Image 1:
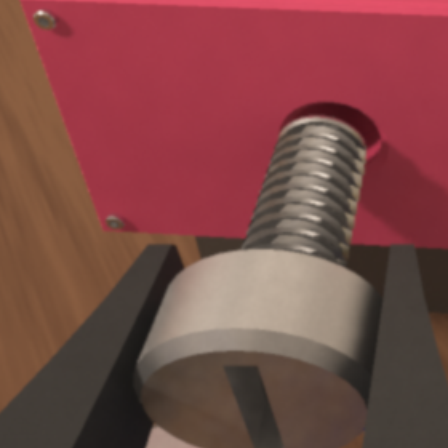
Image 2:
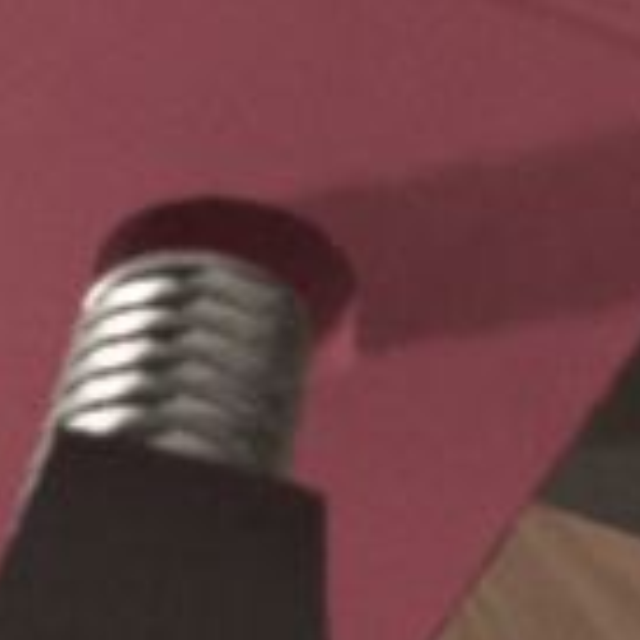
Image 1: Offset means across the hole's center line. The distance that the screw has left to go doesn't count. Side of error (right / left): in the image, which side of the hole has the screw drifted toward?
Left
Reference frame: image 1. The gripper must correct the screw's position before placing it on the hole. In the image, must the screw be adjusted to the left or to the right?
To the right
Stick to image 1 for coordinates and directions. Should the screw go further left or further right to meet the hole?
right
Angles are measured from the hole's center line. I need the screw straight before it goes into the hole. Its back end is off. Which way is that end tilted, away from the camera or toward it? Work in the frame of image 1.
Away from the camera.
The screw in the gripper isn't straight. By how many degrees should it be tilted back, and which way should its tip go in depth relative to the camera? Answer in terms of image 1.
3°, tip away from the camera
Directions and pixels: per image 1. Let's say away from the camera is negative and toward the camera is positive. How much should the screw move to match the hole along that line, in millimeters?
-1 mm
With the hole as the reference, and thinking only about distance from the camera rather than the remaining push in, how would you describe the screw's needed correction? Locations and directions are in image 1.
Further from the camera
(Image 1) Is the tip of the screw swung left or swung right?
It's swung left.
